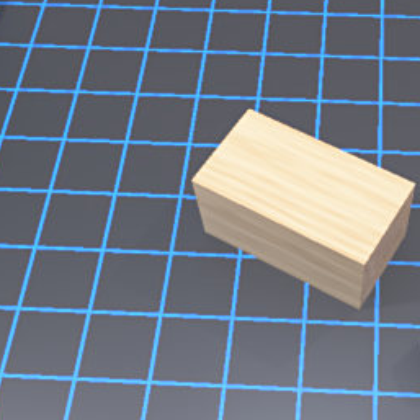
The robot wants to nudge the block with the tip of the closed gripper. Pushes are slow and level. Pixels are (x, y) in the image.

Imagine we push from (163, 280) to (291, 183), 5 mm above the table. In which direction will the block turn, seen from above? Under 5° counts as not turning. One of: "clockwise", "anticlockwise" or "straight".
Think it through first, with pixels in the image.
In the image, it goes mostly right.
The center of mass is at (304, 209). Projected to the push's height, it's at (304, 227).
The push's line passes above the center of mass.
Pushing right, above the center of mass, turns it clockwise.
Answer: clockwise
